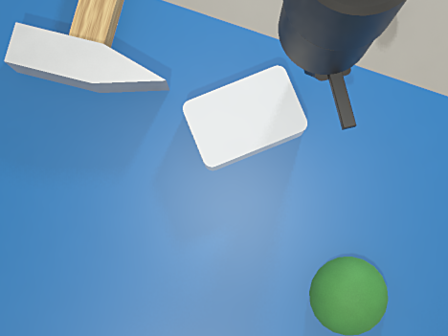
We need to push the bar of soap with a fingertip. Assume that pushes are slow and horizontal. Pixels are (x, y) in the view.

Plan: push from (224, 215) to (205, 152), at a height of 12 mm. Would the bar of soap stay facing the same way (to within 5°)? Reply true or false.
false
